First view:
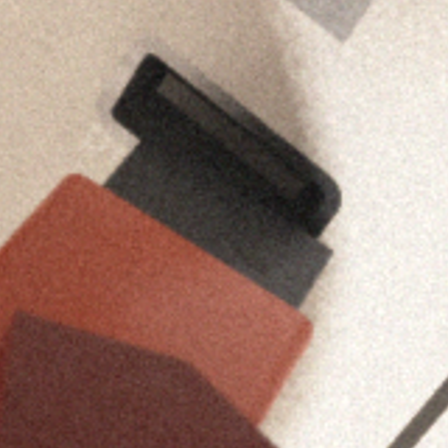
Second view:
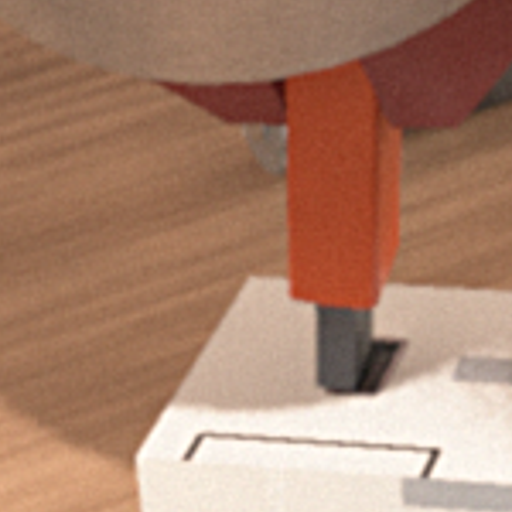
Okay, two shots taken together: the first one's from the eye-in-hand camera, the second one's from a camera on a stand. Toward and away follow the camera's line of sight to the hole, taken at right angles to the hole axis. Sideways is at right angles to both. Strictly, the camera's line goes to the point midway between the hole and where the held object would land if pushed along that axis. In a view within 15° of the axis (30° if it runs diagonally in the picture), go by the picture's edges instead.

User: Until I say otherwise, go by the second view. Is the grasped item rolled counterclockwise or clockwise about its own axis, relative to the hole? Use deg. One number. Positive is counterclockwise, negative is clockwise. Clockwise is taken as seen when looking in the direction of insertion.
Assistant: 4
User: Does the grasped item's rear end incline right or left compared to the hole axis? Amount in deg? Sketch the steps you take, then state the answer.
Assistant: Tip at x=345, y=360
30 mm back along its center line: x=344, y=135
If it were straight, that would be at x=325, y=118
The difference has a component of 17.4 px right
At about 9.12 px/mm, that's 17.4 / 9.12 = 1.9 mm
Its rear end leans asin(1.9 / 30) = 4° that way, so its tip points left
Answer: 4 degrees right
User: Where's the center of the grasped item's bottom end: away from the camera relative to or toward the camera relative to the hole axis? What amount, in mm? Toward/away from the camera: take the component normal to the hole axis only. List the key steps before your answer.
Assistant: The second view: tip at x=345, y=360, hole at x=367, y=366
The first view: tip at x=223, y=220, hole at x=216, y=153
Let g be the gap along the axis, d the offset away from the second view's camera, and s the offset to the right in the second view
s ≈ -2.5 mm
In the second view it looks 0.9 mm out along the axis: 0.88 g + 0.47 d = 0.9
In the first view it looks 2.9 mm across the axis (down is positive): -0.87 d - 0.49 s = 2.9
Solving: g = 2.1 mm, d = -1.9 mm
Answer: 1.9 mm toward
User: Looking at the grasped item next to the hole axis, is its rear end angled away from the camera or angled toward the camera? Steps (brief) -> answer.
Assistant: If it were straight, the grasped item would be seen about 62° from end-on
It's seen about 55° from end-on
Its rear end leans 62 - 55 = 7° toward the camera, so its tip points away from the camera
Answer: Toward
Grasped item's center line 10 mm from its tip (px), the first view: x=165, y=299
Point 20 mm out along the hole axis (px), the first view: x=38, y=312
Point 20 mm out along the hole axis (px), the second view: x=354, y=207
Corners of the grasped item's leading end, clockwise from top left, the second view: x=336, y=328, x=375, y=332, x=354, y=393, x=315, y=388
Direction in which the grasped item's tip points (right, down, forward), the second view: [0.00, 0.86, 0.50]
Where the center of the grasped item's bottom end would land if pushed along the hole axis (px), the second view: x=346, y=376
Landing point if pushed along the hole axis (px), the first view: x=239, y=206
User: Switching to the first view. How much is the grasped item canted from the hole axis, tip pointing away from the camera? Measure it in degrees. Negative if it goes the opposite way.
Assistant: 7
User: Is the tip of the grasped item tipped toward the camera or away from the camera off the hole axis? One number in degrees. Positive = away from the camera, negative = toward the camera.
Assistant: 7
